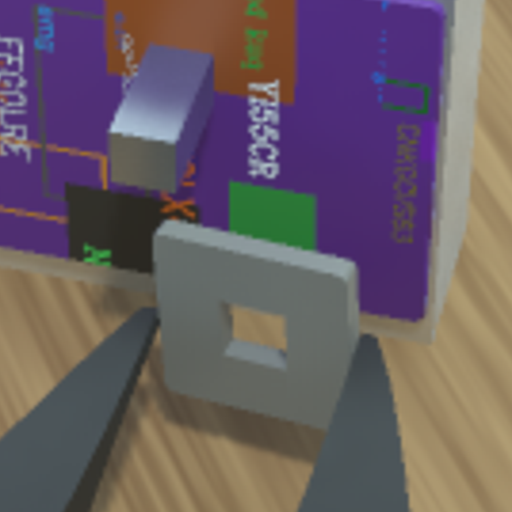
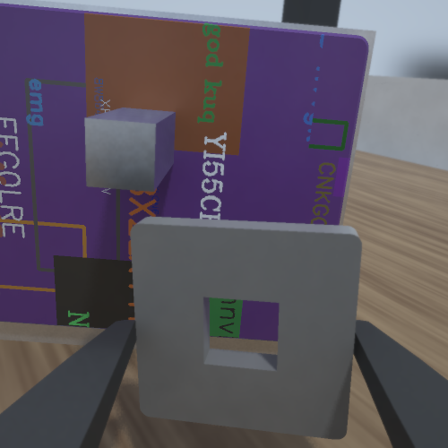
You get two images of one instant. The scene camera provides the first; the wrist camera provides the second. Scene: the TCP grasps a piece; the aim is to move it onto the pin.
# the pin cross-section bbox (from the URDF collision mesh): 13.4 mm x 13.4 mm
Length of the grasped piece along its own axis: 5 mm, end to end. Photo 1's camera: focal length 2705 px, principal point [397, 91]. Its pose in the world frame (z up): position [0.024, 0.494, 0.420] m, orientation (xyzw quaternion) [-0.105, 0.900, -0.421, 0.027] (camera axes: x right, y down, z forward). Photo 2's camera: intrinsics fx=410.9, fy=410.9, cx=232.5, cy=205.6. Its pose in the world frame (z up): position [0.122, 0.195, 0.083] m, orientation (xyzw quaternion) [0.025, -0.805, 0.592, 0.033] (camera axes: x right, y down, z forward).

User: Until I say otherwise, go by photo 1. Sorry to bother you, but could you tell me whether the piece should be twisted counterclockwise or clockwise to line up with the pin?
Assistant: Clockwise
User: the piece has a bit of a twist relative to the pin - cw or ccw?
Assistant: ccw
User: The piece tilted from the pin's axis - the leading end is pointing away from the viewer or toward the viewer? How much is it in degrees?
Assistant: 0.6° away
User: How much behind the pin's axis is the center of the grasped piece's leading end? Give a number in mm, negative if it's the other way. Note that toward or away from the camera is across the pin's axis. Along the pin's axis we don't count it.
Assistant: 21.3
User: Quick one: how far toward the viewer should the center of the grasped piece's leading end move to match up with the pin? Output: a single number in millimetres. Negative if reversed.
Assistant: 21.3
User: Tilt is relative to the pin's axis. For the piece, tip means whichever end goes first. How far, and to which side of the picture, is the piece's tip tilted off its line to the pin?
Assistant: 9.7° to the right
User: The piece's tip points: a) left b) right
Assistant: b
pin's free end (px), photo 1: [142, 162]
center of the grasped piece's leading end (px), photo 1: [264, 319]
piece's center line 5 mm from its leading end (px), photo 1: [254, 334]
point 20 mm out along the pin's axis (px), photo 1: [112, 229]
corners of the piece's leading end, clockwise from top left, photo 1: [162, 216], [357, 260], [363, 419], [177, 373]
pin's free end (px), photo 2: [120, 155]
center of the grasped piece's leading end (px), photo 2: [244, 320]
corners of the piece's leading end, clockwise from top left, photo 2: [140, 215], [358, 225], [343, 420], [149, 398]
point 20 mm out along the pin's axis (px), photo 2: [84, 180]
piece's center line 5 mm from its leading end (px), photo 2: [240, 333]
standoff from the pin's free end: 7.2 mm
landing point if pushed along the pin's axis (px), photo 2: [243, 301]
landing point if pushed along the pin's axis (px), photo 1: [273, 294]
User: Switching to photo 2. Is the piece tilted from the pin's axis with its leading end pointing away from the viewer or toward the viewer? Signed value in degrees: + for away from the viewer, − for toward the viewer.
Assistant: 1.1
